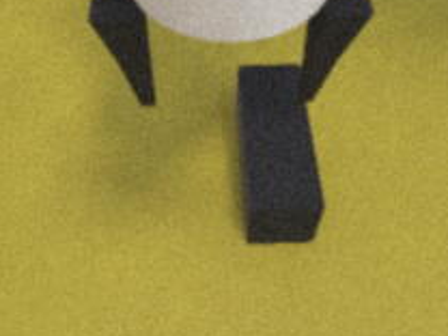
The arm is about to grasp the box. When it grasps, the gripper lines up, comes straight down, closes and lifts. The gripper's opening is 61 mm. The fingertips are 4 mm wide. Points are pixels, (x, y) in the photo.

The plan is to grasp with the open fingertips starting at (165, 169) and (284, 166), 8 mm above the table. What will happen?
A finger hits the box on the way in.
